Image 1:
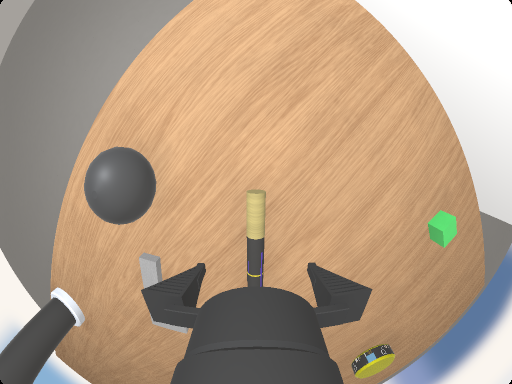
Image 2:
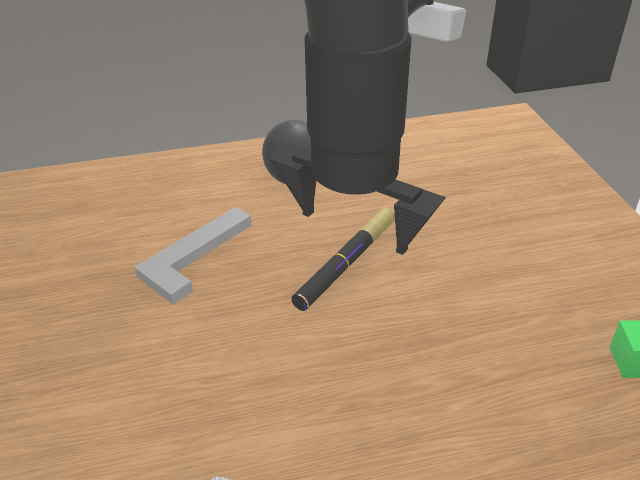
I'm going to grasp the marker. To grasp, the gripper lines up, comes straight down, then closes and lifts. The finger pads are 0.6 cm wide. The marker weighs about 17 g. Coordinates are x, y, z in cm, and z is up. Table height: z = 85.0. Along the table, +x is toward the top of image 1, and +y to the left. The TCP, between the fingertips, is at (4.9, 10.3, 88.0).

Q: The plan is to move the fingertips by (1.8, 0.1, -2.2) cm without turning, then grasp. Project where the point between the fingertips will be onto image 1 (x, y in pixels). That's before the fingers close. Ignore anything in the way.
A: (255, 238)

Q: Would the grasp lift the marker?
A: Yes

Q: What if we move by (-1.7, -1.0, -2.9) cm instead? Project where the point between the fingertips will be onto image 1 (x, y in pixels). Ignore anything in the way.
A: (266, 266)

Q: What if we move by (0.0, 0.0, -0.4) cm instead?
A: (256, 266)

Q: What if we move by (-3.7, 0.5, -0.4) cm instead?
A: (251, 297)

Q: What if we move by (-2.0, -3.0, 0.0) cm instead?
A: (290, 285)
